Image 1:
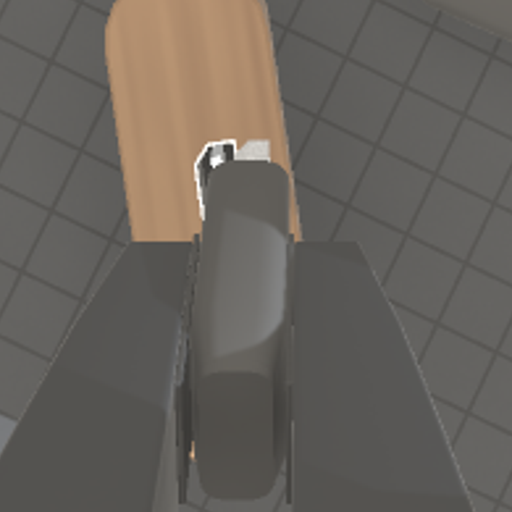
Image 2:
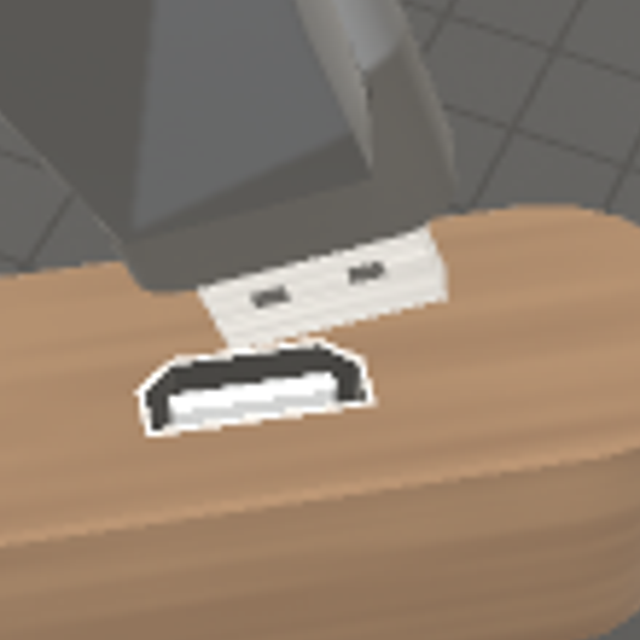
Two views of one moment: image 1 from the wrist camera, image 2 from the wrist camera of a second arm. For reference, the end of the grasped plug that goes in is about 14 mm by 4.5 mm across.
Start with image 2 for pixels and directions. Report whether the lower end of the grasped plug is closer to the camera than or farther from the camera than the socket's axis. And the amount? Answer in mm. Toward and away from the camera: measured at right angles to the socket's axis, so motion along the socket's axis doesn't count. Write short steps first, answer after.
Image 2: tip at [337, 300], socket at [253, 384]
Image 1: tip at [252, 188], socket at [221, 199]
Let g be the gap along the axis, d the offset away from image 2's camera, and s the offset to the right in image 2
s ≈ 5.3 mm
In image 2 it looks 5.4 mm out along the axis: 0.61 g + 0.79 d - 0.02 s = 5.4
In image 1 it looks 3.7 mm across the axis (right is positive): -1.0 d - 0.05 s = 3.7
Solving: g = 14.2 mm, d = -4.0 mm
Answer: Closer, 4.0 mm
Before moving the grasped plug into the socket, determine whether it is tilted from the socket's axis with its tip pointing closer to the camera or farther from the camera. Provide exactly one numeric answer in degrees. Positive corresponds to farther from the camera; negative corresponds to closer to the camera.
0
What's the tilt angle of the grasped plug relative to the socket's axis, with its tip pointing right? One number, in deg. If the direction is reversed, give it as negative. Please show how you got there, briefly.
Tip at [337, 300]
10 mm back along its center line: [286, 196]
If it were straight, that would be at [344, 192]
The difference has a component of 57.2 px left
At about 16.82 px/mm, that's 57.2 / 16.82 = 3.4 mm
Its back end leans asin(3.4 / 10) = 20° that way, so its tip points right
Answer: 20
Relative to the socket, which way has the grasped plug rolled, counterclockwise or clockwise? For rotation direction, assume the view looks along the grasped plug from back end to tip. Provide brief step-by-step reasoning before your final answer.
Across its tip, its midline runs from [231, 327] to [445, 273]
Matched to the socket, that would run from [233, 339] to [442, 261]
So it's rolled about 8° clockwise
Answer: Clockwise
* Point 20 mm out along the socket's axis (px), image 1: [215, 242]
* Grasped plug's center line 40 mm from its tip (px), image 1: [236, 426]
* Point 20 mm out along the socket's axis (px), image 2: [257, 184]
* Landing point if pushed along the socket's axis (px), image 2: [329, 434]
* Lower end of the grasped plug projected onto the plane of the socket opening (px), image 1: [253, 162]
